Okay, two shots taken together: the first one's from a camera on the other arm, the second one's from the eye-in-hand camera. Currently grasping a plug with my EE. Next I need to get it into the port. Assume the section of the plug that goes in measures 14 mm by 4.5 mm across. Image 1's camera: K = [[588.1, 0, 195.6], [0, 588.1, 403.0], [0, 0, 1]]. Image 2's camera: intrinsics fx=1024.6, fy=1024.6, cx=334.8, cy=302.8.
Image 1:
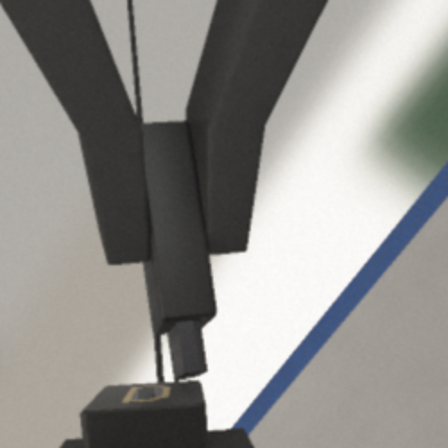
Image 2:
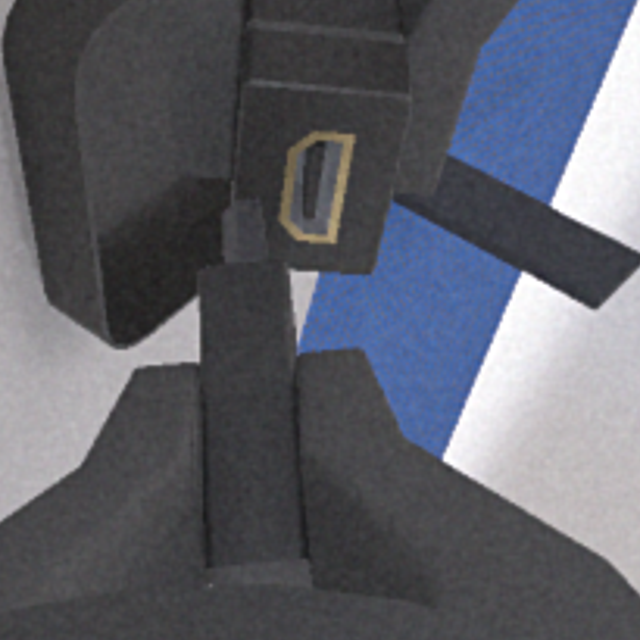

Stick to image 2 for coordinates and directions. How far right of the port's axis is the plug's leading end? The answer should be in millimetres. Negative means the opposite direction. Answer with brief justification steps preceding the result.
Tip at x=246, y=234, port at x=314, y=189
Gap along the axis ≈ 1.5 mm
Pushed straight in, it lands at x=246, y=225
Its miss has a component of 67.3 px left
Scale that way ≈ 8.54 px/mm
Offset = 67.3 / 8.54 = 7.9 mm
Answer: -7.9
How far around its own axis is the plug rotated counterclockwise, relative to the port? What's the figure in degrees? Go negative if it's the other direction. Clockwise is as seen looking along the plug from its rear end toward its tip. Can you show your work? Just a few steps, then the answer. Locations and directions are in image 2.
Across its tip, its midline runs from x=227, y=236 to x=265, y=233
Matched to the port, that would run from x=227, y=234 to x=265, y=234
So it's rolled about 10° counterclockwise
Answer: 10
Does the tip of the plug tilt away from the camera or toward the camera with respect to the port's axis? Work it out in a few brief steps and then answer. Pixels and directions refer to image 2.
If it were straight, the plug would be seen about 44° from end-on
It's seen about 54° from end-on
Its rear end leans 54 - 44 = 10° away from the camera, so its tip points toward the camera
Answer: Toward
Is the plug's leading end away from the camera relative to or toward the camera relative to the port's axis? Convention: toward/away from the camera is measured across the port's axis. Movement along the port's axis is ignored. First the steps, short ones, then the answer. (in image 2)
Image 2: tip at x=246, y=234, port at x=314, y=189
Image 1: tip at x=191, y=376, port at x=148, y=393
Let g be the gap along the axis, d the offset away from image 2's camera, and s the offset to the right in image 2
s ≈ -7.9 mm
In image 2 it looks 5.1 mm out along the axis: 0.66 g + 0.75 d + 0.04 s = 5.1
In image 1 it looks 2.4 mm out along the axis: 0.99 g + 0.14 d = 2.4
Solving: g = 1.6 mm, d = 5.8 mm
Answer: Away
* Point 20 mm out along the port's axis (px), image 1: x=138, y=270
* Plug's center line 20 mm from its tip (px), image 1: x=175, y=265
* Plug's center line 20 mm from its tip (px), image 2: x=253, y=385
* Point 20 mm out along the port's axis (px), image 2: x=317, y=318
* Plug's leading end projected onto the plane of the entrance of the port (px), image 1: x=191, y=385
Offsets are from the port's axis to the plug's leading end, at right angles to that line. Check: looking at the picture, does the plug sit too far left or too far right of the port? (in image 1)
Too far right
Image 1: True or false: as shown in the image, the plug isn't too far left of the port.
True
